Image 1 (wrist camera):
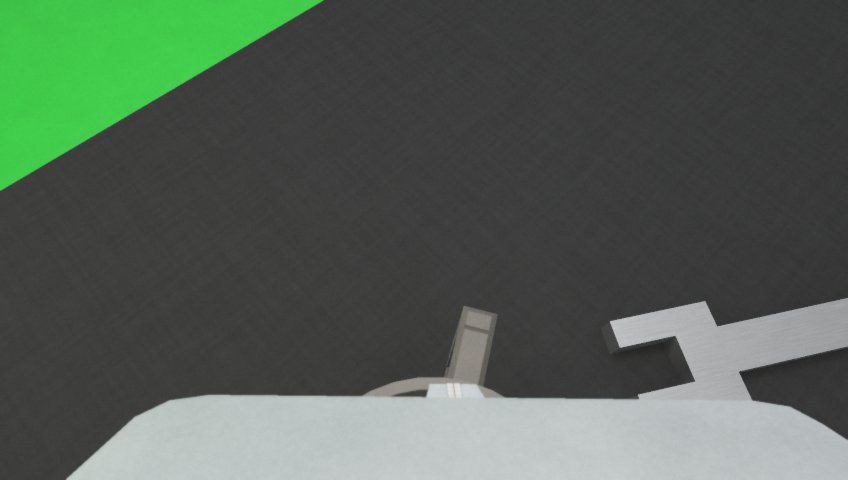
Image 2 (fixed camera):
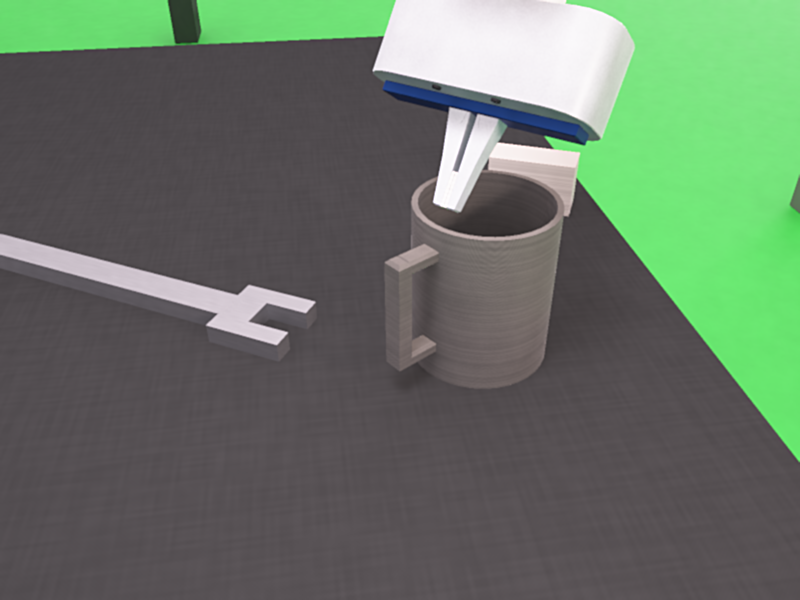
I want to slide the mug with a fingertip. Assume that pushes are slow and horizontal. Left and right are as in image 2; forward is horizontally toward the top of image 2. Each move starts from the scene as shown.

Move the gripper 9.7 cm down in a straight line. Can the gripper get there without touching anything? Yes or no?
No

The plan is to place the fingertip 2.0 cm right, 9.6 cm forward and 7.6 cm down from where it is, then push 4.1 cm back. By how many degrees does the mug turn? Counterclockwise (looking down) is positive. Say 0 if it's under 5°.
0

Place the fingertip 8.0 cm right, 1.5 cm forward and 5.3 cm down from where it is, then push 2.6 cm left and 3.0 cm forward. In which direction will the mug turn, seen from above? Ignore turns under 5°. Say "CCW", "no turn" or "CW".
CCW

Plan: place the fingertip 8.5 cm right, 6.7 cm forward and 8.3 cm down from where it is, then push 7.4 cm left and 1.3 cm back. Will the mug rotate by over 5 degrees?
Yes.

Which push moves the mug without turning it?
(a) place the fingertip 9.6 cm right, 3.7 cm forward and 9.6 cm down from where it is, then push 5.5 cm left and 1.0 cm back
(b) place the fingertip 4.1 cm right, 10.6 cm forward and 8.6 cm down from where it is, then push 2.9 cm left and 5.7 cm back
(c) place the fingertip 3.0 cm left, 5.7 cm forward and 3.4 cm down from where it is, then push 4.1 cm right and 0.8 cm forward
(a)
